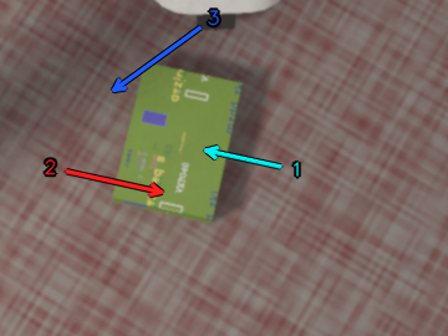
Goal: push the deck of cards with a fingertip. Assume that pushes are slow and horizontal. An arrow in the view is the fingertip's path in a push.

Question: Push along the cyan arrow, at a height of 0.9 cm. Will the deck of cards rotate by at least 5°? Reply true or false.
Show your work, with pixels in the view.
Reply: The push goes from (280, 166) to (206, 150).
In the view, it goes mostly left.
The center of mass is at (178, 142).
The push's line passes through the center of mass.
Pushing left, through the center of mass, slides it with almost no turn.
Answer: false
